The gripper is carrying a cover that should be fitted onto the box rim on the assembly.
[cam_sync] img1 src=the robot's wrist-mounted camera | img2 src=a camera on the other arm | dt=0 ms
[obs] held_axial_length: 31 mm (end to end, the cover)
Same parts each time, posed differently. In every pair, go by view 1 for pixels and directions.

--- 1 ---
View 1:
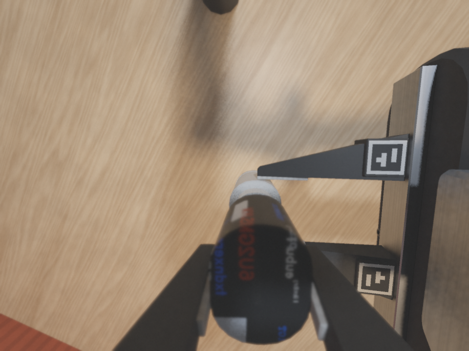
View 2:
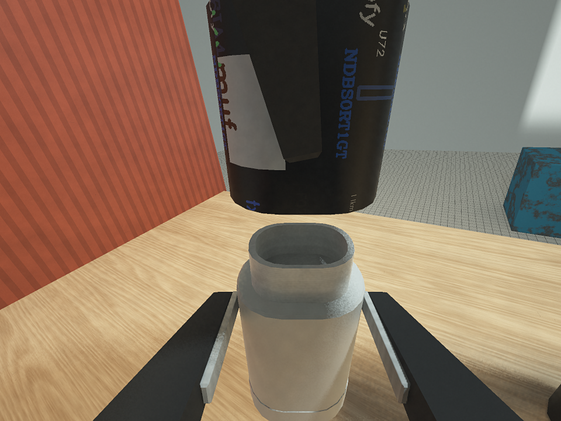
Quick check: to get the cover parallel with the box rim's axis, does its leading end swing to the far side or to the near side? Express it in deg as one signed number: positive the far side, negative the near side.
0

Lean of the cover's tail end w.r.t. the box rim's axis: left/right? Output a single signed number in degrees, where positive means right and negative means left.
0

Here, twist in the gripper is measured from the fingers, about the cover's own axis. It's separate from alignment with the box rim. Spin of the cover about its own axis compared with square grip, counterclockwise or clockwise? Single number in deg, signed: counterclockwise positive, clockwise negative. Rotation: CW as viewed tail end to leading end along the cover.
0

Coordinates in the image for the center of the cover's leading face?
(256, 232)

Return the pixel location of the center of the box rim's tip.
(255, 220)

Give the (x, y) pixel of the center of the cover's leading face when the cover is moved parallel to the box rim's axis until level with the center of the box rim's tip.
(255, 220)

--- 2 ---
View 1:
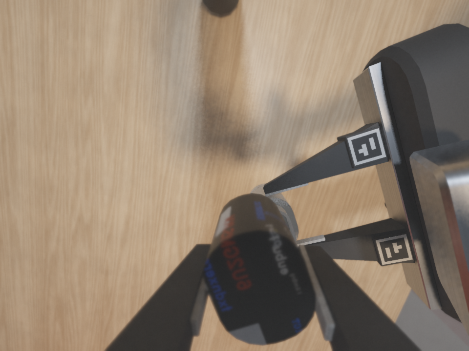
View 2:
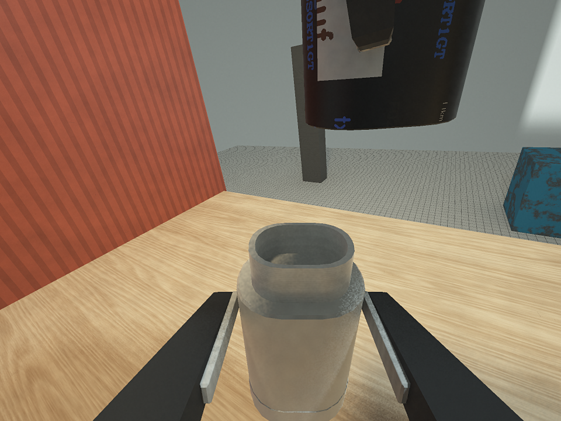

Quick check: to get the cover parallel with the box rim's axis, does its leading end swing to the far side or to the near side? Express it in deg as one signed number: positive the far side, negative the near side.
4

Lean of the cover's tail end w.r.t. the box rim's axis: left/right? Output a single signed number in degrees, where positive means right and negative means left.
2

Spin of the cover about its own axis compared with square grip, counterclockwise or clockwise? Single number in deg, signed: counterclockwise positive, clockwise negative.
19

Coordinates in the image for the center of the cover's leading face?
(253, 231)

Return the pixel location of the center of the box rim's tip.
(275, 233)

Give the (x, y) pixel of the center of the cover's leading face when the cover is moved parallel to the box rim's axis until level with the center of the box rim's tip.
(252, 209)

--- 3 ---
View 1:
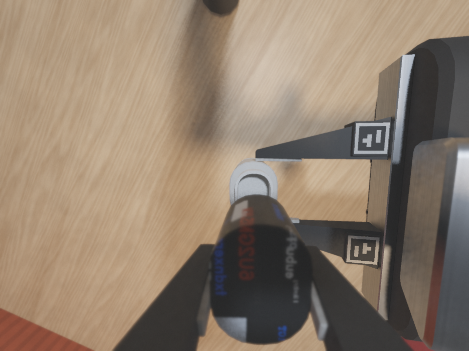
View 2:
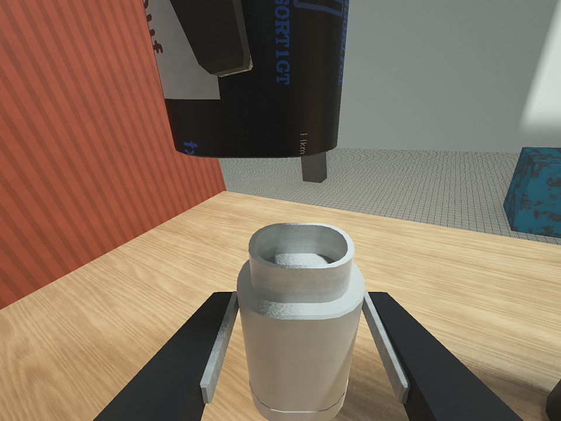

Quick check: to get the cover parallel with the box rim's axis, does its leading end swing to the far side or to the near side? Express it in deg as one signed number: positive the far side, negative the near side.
0

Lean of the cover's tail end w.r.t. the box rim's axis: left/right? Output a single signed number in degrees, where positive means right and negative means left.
-1

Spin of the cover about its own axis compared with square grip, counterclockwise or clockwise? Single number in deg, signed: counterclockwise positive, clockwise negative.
0

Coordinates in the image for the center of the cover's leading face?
(256, 232)

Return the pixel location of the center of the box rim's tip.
(253, 196)

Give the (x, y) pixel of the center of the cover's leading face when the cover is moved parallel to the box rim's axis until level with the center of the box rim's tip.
(254, 213)

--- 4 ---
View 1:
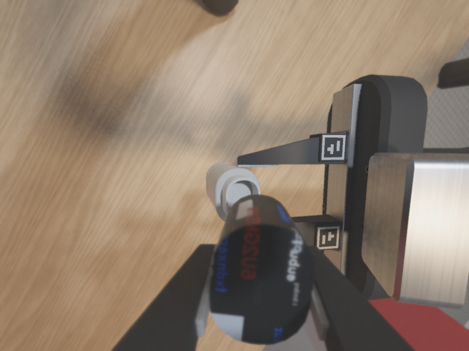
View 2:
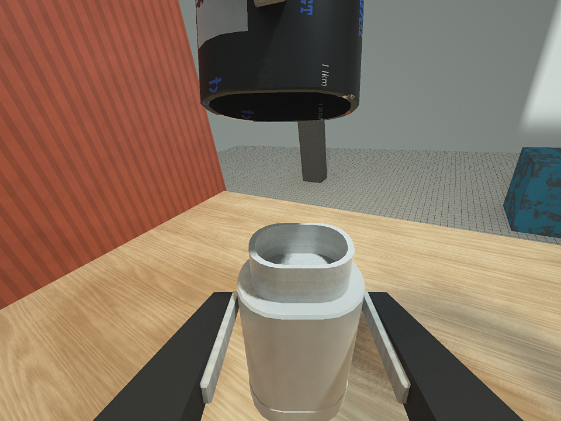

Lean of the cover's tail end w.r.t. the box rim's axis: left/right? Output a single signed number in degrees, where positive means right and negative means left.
-19

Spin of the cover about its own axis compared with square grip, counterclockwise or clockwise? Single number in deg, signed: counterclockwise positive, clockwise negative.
-5

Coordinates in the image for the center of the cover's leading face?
(256, 232)

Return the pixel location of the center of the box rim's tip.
(243, 201)

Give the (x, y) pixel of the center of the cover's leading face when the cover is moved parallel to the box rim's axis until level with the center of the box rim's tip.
(237, 210)
